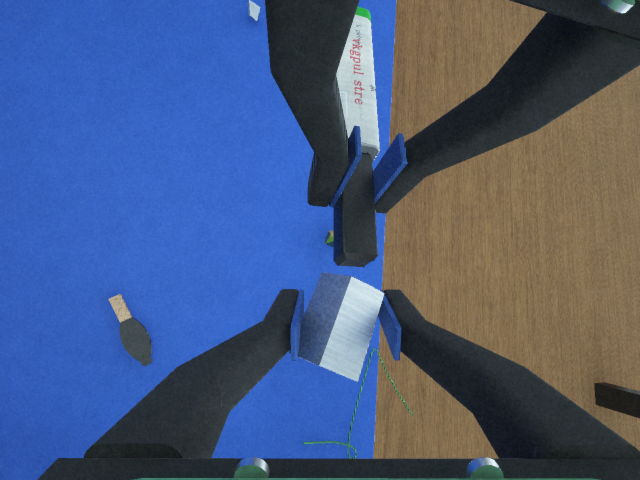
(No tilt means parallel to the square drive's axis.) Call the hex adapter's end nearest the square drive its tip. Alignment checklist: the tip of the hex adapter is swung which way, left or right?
right
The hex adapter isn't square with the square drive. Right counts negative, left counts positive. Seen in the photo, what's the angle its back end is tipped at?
20°
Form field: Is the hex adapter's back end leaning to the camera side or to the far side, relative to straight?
The back end leans 6° to the camera side.
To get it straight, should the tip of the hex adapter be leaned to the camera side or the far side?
Lean it 6° to the camera side.
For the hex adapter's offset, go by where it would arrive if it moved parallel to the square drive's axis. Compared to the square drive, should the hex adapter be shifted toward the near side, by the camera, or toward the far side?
Toward the near side, 18.4 mm.
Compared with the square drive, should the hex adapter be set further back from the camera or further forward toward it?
Further forward
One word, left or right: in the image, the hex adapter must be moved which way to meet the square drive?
right
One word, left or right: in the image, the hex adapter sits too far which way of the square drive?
left
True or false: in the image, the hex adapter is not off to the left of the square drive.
False
